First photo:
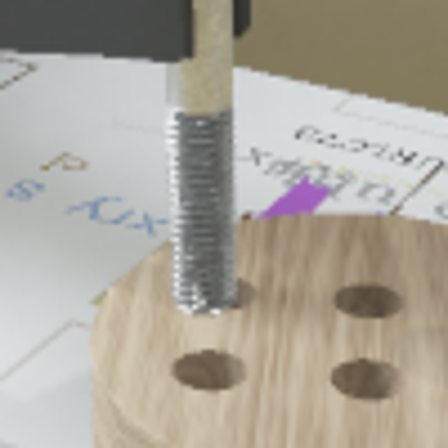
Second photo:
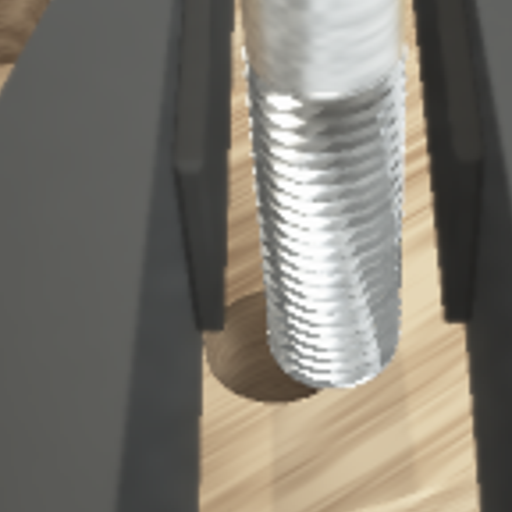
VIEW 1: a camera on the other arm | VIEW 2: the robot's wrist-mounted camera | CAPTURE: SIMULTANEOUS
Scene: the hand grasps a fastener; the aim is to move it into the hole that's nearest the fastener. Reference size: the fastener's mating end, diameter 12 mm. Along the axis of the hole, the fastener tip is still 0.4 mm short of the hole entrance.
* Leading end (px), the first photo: (205, 300)
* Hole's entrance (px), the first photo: (222, 292)
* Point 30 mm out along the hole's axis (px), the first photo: (226, 145)
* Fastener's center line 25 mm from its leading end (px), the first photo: (202, 178)
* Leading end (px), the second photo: (334, 339)
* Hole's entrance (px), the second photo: (278, 344)
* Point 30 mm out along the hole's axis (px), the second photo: (253, 125)
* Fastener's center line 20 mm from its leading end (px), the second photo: (330, 207)
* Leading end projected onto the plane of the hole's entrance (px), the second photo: (334, 341)
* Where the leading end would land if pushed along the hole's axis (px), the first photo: (205, 302)
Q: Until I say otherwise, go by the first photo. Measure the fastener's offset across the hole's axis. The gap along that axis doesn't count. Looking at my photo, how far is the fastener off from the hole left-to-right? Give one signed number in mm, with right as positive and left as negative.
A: -3.1 mm
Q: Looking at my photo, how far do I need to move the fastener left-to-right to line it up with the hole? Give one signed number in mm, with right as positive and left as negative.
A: +3.1 mm
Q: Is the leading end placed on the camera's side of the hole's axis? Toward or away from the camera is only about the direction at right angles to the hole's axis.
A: Yes
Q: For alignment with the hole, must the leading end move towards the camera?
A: No
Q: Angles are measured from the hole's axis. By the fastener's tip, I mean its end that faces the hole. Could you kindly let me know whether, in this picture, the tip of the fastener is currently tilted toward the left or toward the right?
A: The tip is tilted toward the right.
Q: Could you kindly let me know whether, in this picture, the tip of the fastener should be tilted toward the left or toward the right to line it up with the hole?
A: The tip should be tilted toward the left.
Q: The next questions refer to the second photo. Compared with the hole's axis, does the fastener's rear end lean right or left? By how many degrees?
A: 1.2° right
